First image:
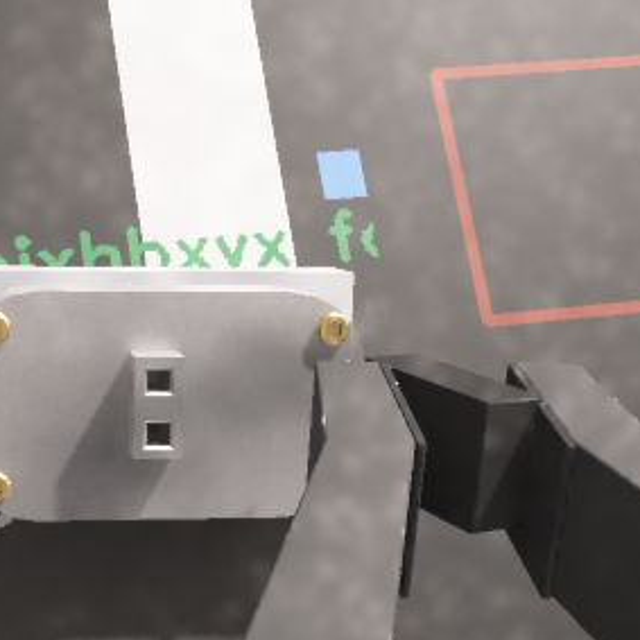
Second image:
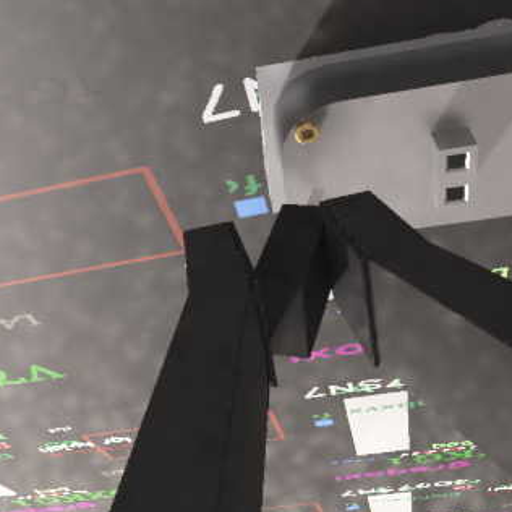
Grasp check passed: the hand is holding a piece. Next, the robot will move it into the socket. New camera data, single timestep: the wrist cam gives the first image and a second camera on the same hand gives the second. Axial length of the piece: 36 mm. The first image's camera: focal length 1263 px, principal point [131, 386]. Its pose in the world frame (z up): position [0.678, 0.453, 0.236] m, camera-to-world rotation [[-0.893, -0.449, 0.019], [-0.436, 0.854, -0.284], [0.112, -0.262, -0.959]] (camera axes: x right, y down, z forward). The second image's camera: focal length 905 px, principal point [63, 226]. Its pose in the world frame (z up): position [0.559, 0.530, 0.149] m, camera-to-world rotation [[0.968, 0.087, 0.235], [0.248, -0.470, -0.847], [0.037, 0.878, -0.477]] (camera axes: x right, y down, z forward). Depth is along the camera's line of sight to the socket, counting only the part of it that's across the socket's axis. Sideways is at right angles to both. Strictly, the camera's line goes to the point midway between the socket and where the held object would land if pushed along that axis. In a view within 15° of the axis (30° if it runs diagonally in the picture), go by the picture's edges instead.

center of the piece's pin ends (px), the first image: [339, 394]
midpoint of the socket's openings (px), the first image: [158, 408]
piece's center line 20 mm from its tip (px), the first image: [425, 431]
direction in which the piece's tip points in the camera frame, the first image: [-0.44, -0.24, 0.87]
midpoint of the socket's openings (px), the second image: [457, 179]
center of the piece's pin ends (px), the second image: [320, 210]
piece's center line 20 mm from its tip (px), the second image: [299, 267]
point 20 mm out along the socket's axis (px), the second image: [487, 242]
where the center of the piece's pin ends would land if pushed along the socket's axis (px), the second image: [319, 207]
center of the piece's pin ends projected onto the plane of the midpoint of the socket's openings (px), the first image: [337, 393]
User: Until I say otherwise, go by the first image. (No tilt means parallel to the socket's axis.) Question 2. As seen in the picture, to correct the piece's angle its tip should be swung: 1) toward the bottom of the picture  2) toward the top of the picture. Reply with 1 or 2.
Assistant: 1
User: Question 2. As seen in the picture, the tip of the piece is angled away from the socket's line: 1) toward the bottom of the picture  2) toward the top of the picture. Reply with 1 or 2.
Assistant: 2
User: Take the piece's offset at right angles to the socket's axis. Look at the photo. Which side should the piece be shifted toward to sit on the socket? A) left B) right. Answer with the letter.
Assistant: A
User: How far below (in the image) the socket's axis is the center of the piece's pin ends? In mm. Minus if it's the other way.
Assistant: -1.7
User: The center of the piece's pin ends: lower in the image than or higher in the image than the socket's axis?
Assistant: higher
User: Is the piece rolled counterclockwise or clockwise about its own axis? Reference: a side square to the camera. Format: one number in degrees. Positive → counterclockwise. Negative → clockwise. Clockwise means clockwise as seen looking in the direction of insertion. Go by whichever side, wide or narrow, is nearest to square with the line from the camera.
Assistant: 22.9
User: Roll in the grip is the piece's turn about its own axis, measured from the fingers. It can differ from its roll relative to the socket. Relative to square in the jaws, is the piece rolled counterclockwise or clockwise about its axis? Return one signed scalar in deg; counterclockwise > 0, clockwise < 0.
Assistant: -2.0
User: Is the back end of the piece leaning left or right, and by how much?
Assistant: Right, 19.3°
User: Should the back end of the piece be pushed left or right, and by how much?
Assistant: Left, 19.3°
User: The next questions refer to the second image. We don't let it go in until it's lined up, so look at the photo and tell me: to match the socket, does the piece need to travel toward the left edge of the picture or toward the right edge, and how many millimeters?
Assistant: Toward the right edge, 26.5 mm
